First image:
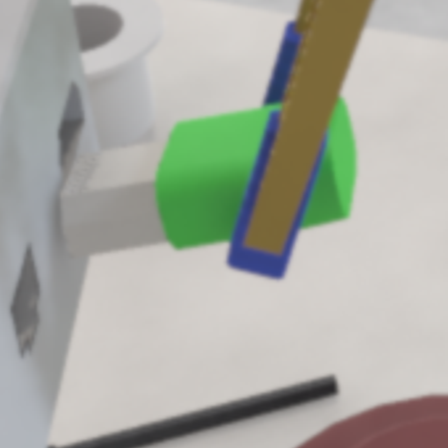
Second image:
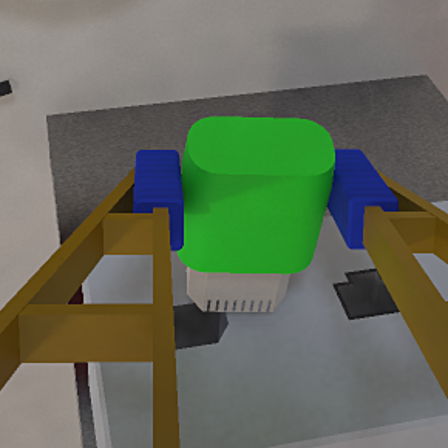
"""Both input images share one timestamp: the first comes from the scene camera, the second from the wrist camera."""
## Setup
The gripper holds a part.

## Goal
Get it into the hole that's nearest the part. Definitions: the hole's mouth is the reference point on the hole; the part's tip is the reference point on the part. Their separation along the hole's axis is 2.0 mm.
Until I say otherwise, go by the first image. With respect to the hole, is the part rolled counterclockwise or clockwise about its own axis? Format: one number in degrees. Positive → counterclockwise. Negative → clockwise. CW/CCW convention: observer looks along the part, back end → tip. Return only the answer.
-10.0
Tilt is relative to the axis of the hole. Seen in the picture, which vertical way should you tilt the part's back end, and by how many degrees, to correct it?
Down, 5.9°
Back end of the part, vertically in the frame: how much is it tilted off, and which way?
5.9°, up
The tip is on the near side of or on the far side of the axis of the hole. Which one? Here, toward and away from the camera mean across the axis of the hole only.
Near side
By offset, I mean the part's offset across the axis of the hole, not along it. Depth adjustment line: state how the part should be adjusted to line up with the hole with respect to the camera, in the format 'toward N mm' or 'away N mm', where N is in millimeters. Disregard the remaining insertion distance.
away 7.3 mm
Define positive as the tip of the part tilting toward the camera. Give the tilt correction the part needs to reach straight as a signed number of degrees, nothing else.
5.2
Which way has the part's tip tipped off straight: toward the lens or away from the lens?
Away from the lens, by 5.2°.
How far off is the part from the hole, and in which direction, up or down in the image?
10.6 mm down
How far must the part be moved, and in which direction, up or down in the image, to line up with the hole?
10.6 mm up
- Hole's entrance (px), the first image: (70, 130)
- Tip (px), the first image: (76, 201)
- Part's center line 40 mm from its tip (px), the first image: (345, 156)
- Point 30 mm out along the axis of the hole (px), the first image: (271, 117)
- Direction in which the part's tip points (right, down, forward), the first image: [-0.99, 0.17, 0.02]
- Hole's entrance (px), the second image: (176, 327)
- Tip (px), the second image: (235, 291)
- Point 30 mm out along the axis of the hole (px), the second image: (179, 205)
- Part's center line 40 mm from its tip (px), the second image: (261, 145)
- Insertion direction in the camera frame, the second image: [-0.01, 0.84, 0.54]
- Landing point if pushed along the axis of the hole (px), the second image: (235, 299)
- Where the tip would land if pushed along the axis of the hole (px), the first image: (62, 202)
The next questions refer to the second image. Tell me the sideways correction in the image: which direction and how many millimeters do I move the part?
Left, 10.6 mm
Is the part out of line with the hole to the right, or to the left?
right
